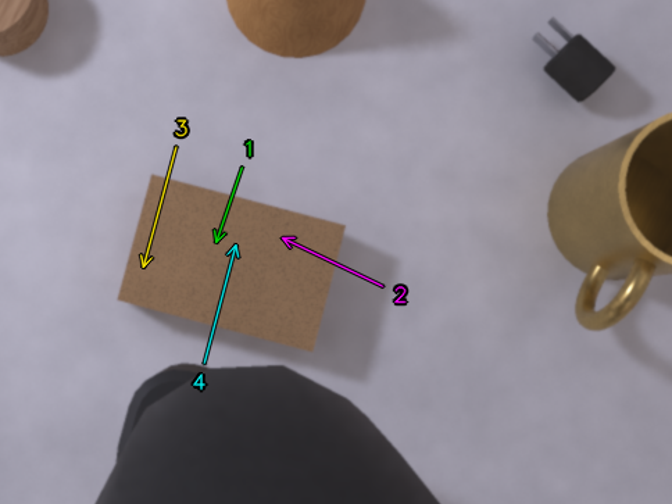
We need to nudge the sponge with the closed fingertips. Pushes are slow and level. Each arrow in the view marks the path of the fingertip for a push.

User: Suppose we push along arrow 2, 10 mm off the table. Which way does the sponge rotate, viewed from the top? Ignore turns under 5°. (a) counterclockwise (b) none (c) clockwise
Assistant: a
